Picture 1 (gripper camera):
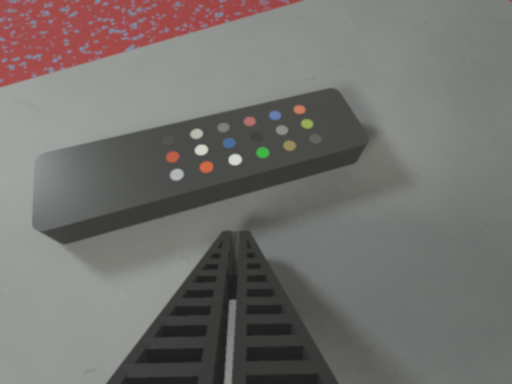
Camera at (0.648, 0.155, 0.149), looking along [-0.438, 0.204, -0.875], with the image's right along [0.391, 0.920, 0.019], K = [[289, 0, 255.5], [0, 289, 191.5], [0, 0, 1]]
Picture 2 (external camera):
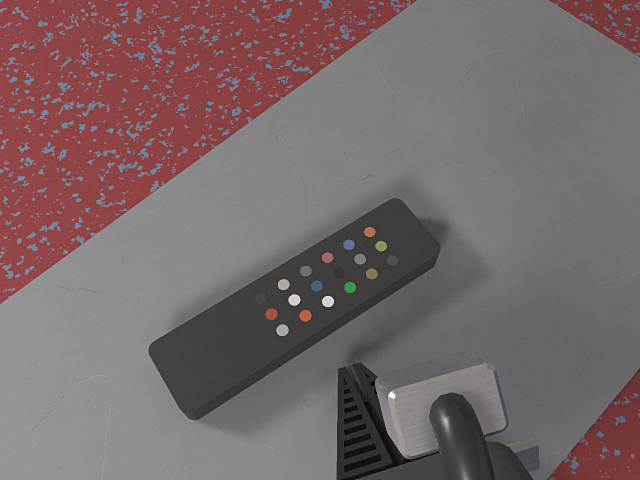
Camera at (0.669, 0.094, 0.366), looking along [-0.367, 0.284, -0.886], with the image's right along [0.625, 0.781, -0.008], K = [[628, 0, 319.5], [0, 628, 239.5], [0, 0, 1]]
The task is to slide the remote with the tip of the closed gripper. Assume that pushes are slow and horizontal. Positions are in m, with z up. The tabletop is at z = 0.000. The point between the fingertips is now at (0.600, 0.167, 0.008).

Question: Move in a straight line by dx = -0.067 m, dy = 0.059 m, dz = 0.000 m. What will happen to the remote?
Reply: It slides, and turns counterclockwise by about 25° (seen from above).

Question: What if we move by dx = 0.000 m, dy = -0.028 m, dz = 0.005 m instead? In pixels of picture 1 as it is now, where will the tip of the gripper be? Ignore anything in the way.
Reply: (180, 259)
